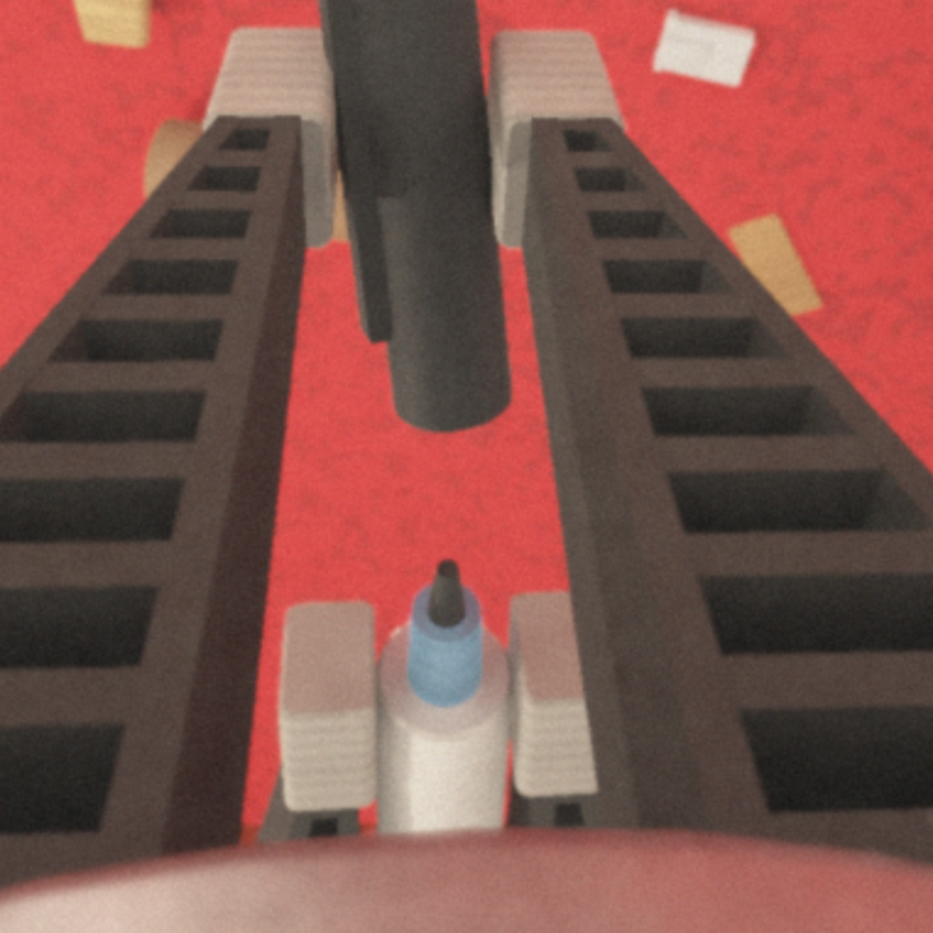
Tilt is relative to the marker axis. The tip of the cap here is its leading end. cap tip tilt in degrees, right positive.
7.2
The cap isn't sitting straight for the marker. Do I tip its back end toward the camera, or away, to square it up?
Toward
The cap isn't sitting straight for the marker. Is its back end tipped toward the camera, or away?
Away
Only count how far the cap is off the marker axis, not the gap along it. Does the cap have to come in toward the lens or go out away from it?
in
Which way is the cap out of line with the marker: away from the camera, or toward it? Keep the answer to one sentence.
It is out of line away from the camera.
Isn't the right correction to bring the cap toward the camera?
Yes
